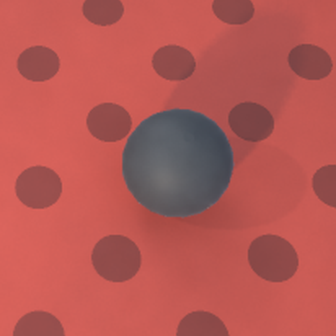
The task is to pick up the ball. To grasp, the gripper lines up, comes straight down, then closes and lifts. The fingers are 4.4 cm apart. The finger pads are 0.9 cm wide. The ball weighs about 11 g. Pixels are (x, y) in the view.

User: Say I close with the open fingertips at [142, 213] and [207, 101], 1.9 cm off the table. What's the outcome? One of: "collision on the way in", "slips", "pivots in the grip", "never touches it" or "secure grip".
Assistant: secure grip
